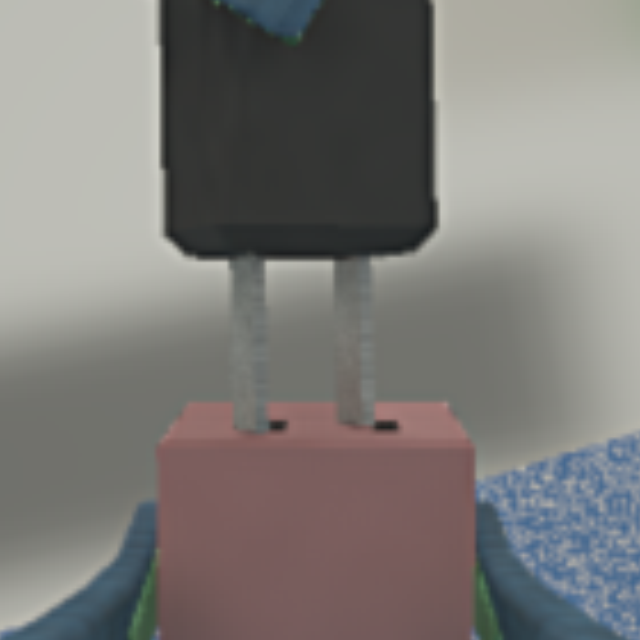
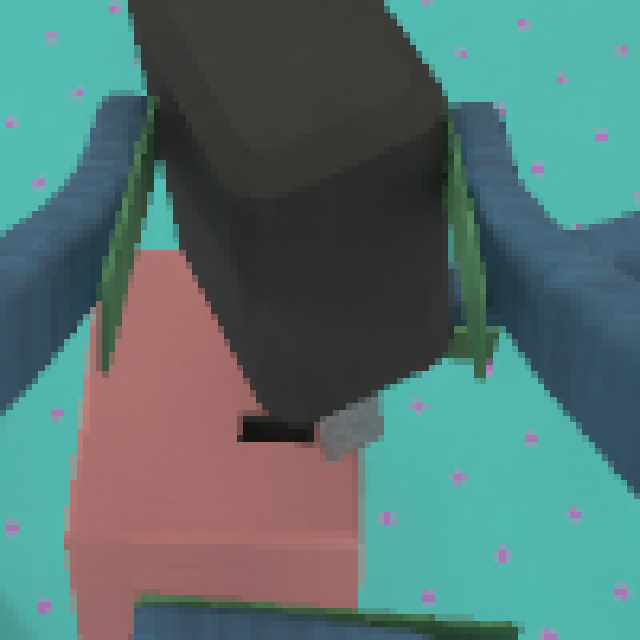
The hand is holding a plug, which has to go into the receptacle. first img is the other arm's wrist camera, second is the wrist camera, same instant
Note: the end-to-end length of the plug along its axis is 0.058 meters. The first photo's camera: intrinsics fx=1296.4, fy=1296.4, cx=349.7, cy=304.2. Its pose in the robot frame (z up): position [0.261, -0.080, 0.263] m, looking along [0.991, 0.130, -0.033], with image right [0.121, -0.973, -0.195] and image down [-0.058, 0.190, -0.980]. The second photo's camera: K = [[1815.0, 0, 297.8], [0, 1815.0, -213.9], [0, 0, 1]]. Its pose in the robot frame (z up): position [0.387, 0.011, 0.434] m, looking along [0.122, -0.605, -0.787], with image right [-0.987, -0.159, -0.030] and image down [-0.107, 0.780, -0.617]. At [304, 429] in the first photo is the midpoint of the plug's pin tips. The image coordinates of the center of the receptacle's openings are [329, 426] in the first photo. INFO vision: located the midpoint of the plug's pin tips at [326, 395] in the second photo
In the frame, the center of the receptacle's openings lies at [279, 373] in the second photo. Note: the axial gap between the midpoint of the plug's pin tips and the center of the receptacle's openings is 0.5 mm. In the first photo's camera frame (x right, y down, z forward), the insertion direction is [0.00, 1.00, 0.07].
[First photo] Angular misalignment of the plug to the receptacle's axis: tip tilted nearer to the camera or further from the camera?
nearer
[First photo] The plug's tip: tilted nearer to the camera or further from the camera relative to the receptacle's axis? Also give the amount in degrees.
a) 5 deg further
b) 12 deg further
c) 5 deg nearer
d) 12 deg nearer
c
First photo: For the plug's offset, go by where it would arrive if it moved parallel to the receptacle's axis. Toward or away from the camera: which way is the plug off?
Toward the camera
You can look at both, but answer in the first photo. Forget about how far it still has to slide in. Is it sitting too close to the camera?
Yes
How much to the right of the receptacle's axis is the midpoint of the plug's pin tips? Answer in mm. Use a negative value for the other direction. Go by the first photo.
-3
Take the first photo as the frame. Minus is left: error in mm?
-3 mm
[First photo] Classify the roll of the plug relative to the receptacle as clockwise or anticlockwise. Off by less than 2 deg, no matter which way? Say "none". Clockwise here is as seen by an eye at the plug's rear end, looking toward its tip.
anticlockwise
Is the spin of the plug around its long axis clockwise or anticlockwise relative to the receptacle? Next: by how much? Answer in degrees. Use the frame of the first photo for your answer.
anticlockwise, 26 deg
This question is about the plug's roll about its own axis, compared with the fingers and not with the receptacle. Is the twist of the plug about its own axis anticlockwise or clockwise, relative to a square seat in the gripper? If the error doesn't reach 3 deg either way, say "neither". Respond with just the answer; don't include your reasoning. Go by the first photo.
anticlockwise
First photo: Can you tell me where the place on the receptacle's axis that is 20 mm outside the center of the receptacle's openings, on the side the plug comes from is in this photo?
[329, 250]
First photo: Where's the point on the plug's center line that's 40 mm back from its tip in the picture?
[296, 65]
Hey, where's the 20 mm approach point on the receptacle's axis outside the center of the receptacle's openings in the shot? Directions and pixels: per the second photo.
[280, 260]
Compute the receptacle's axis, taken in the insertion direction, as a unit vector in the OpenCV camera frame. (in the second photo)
[-0.01, 0.76, 0.65]
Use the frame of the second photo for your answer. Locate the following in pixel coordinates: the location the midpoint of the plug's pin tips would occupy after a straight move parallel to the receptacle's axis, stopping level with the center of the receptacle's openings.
[326, 398]
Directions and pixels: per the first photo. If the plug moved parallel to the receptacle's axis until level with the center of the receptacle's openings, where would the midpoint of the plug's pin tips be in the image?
[304, 434]
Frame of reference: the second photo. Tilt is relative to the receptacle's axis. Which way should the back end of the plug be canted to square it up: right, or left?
It should be canted right.
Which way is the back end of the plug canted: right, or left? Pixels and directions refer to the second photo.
It's canted left.
